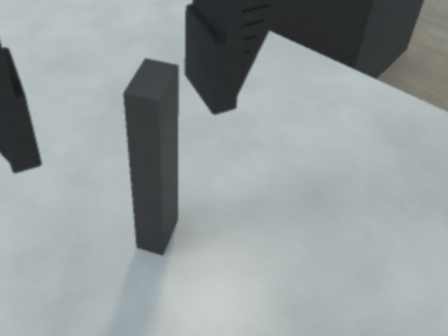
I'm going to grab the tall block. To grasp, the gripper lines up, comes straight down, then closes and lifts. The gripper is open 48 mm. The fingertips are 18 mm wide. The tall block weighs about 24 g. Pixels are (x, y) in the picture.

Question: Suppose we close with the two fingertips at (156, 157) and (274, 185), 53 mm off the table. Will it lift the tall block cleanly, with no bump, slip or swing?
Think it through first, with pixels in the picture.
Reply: Way in: a finger hits the tall block at (160, 62).
Answer: No
